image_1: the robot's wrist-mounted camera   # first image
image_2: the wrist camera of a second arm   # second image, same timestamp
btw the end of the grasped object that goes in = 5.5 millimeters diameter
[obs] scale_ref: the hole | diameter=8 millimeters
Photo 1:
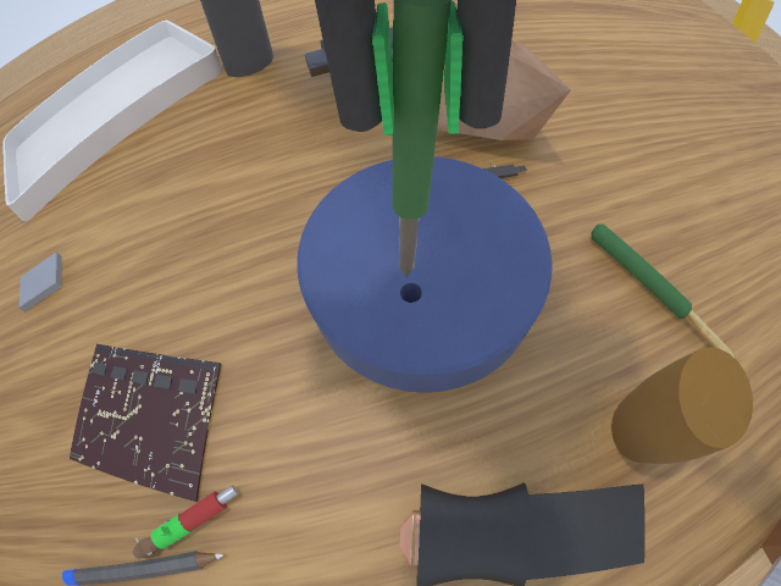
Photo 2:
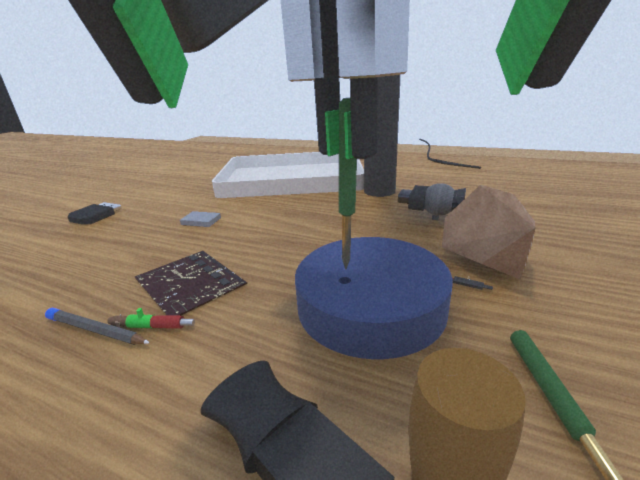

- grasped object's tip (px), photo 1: (405, 276)
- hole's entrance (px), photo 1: (411, 292)
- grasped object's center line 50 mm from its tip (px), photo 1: (411, 181)
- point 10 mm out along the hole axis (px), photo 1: (410, 279)
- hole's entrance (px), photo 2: (344, 280)
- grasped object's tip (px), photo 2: (345, 269)
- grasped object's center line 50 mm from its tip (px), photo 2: (347, 196)
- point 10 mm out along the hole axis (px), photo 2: (344, 266)
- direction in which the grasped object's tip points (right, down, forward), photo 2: [0.02, 0.87, 0.49]
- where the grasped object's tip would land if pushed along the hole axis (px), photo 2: (346, 277)
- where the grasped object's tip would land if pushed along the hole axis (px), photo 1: (406, 284)
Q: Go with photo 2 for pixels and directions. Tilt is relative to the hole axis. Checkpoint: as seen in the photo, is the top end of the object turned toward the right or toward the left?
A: right
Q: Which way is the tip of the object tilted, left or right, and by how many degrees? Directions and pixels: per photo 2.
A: Left, 2 degrees
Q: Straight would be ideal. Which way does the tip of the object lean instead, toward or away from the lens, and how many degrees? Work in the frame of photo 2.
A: Away from the lens, 2°
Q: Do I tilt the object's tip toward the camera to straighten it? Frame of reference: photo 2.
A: Yes.
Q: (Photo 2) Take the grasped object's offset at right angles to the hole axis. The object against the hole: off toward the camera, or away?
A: away
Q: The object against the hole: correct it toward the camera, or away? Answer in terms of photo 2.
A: toward the camera
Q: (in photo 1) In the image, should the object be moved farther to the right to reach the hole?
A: Yes
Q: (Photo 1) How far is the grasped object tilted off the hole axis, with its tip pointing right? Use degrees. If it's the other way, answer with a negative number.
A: -3
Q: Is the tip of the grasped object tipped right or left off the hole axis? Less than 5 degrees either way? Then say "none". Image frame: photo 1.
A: none
